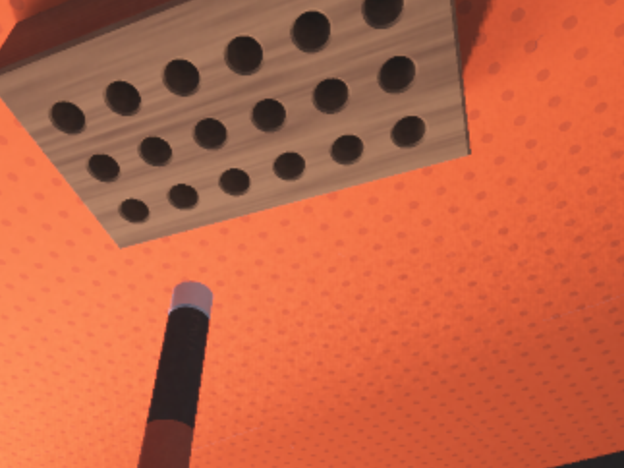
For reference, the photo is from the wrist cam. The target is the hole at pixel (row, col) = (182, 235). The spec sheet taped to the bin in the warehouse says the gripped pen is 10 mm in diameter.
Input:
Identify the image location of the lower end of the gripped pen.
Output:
(193,291)
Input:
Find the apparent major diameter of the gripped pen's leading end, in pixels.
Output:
32 px
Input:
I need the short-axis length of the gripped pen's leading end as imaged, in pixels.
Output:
21 px
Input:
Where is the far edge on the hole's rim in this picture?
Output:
(233,194)
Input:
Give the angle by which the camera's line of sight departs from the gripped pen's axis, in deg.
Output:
49°
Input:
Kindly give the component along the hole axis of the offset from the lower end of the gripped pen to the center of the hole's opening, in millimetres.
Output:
66.5 mm
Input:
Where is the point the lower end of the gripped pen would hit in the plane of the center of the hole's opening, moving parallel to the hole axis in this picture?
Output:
(216,135)
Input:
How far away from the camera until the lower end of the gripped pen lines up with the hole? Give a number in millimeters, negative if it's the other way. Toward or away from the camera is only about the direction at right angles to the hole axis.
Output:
17.2
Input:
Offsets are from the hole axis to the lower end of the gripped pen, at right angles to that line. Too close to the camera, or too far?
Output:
Too close.
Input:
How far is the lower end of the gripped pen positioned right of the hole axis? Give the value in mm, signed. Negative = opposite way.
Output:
-8.1
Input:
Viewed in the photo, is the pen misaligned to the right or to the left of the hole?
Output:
Left
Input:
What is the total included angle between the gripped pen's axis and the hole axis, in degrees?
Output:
1°
